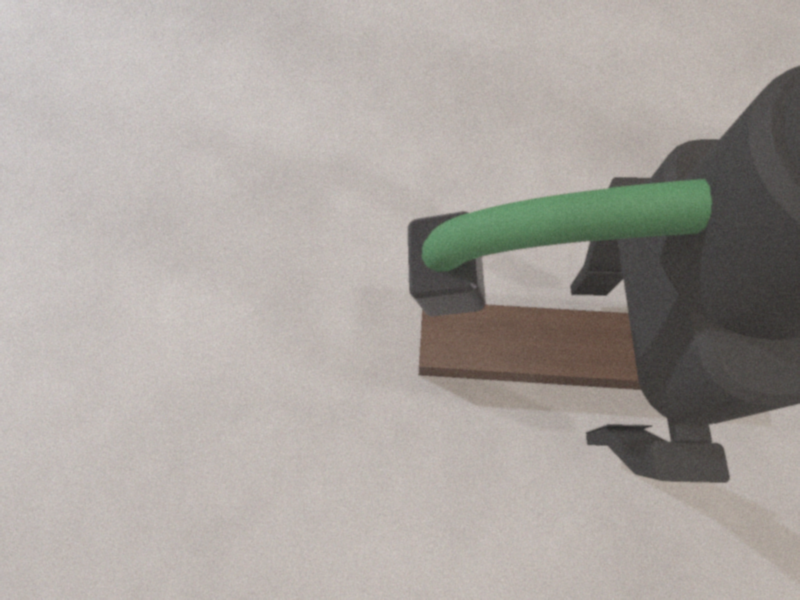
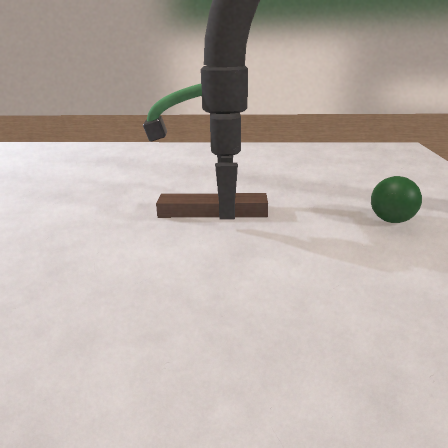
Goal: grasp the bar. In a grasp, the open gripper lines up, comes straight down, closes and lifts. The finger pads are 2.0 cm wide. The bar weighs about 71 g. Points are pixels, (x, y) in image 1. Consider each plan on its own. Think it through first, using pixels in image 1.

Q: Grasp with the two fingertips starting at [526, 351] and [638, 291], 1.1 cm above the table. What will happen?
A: Way in: a finger hits the bar at [539, 363].
Answer: A finger hits the bar on the way in.

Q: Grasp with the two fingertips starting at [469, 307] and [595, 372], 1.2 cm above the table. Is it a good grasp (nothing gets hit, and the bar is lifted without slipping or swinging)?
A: Way in: a finger hits the bar at [461, 316].
Answer: No

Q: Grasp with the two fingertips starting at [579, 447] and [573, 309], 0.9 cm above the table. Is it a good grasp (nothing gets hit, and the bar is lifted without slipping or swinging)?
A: Way in: clear.
The fingers overlap it by 1.2 cm from their tips.
Width at the pads: 3.7 cm
Once gripped, the pads press on it head-on.
Weight: about 71 g
Center of mass: [558, 347], 1.0 cm horizontally from the middle of where it's gripped
The pads can hold that.
Answer: Yes

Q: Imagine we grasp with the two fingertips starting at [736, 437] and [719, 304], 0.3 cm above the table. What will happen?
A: Way in: clear.
Between the pads: nothing. They close 0.8 cm to the side of it.
Answer: The fingers miss it, and close on air.

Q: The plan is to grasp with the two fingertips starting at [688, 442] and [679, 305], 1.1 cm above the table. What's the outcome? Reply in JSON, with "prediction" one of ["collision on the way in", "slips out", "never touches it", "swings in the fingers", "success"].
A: Way in: clear.
The fingers overlap it by 1.0 cm from their tips.
Width at the pads: 3.6 cm
Once gripped, the pads press on it head-on.
Weight: about 71 g
Center of mass: [558, 347], 6.8 cm horizontally from the middle of where it's gripped
The pads can hold that.
Answer: {"prediction": "success"}

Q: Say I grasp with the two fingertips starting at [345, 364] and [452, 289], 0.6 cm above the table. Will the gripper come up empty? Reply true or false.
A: Way in: clear.
The fingers overlap it by 1.6 cm from their tips.
They only catch its edge, so the first finger pushes it aside.
Answer: true

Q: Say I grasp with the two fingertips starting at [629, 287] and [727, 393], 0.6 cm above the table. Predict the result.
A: Way in: clear.
The fingers overlap it by 1.6 cm from their tips.
They meet a corner or a slope.
That's too steep for friction to hold.
Answer: It slips out as the fingers close.

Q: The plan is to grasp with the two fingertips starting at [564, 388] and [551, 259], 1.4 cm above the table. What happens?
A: Way in: clear.
The fingers overlap it by 0.7 cm from their tips.
Width at the pads: 3.6 cm
Once gripped, the pads press on it head-on.
Weight: about 71 g
Center of mass: [558, 347], 0.1 cm horizontally from the middle of where it's gripped
The pads can hold that.
Answer: It's held firmly, and lifts cleanly.
